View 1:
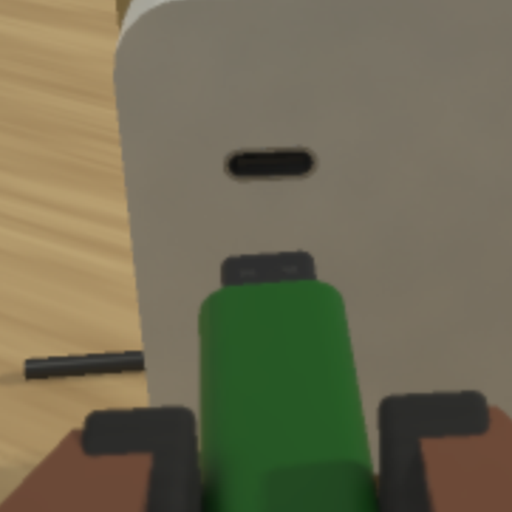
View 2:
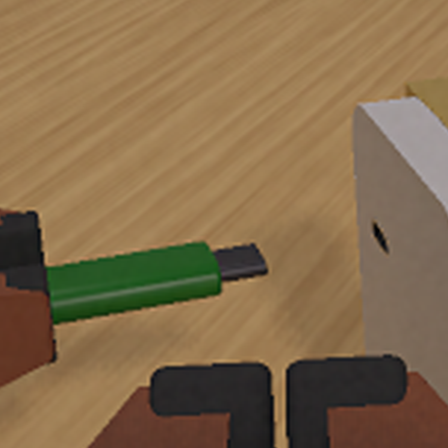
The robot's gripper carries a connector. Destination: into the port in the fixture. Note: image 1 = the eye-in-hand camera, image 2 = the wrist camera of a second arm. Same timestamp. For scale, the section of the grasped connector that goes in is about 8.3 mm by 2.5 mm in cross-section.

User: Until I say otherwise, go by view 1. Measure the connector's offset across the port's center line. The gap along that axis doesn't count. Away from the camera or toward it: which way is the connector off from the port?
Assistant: away

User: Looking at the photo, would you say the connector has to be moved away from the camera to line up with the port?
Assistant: No

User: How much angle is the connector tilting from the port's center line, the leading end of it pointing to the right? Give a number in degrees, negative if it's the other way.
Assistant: -3
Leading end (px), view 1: (267, 263)
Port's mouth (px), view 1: (270, 164)
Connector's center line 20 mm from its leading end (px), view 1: (280, 400)
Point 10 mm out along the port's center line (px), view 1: (270, 213)
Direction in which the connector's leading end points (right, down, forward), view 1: [-0.12, -0.44, 0.89]
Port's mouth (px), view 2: (379, 236)
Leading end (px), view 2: (261, 258)
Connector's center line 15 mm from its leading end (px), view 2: (157, 276)
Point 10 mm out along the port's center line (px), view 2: (313, 246)
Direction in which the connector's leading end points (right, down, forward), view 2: [0.95, -0.14, 0.28]
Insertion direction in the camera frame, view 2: [0.97, -0.12, 0.23]
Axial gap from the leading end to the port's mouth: 17.7 mm
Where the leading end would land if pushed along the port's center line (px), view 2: (379, 240)
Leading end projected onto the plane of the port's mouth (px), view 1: (268, 171)
